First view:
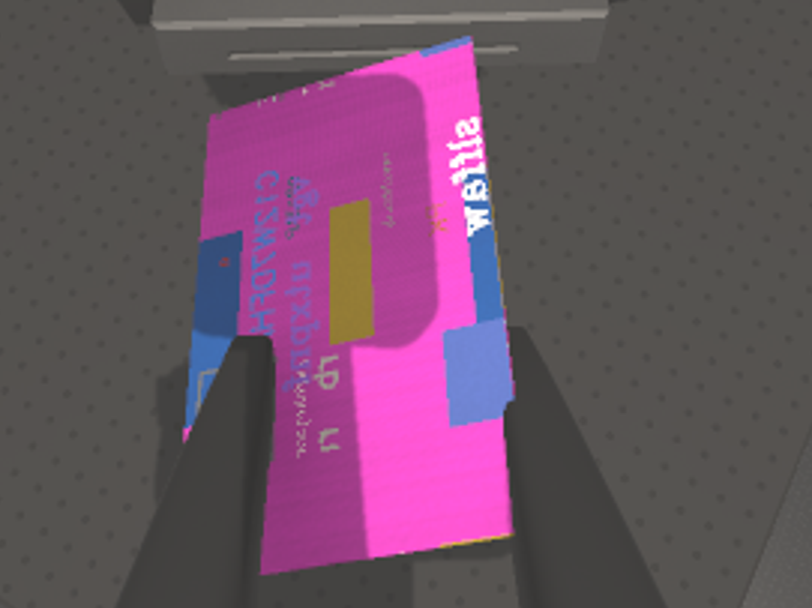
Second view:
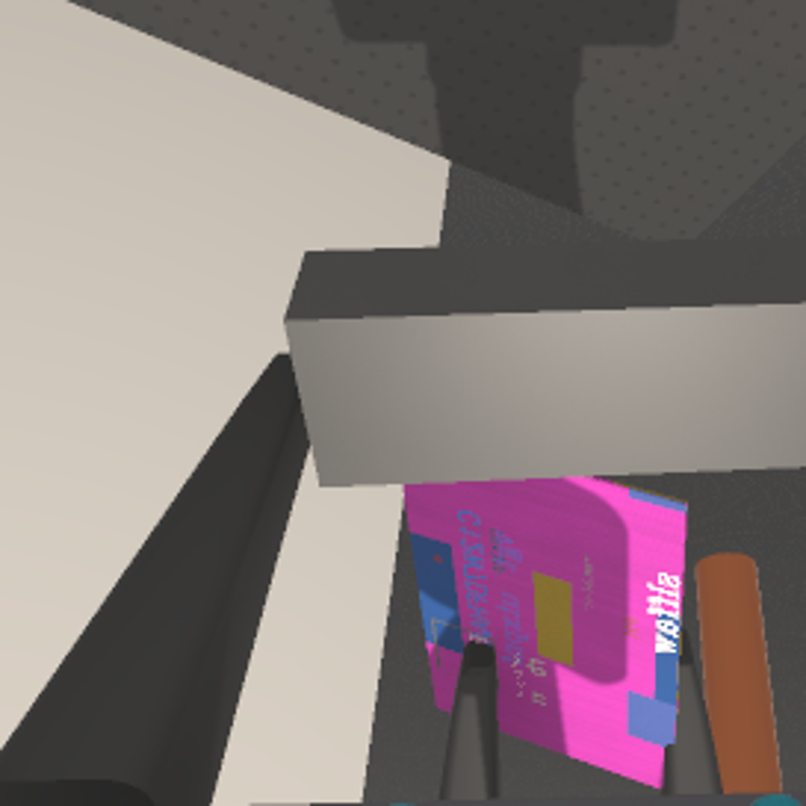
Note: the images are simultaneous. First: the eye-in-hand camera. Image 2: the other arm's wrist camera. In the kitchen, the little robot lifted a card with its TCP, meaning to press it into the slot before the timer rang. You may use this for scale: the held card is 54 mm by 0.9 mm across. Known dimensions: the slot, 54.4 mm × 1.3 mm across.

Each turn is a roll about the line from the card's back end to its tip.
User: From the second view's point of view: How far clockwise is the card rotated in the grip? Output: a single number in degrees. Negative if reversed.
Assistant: 23

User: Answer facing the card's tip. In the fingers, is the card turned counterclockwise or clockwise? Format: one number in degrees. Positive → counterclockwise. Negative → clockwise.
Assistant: -23
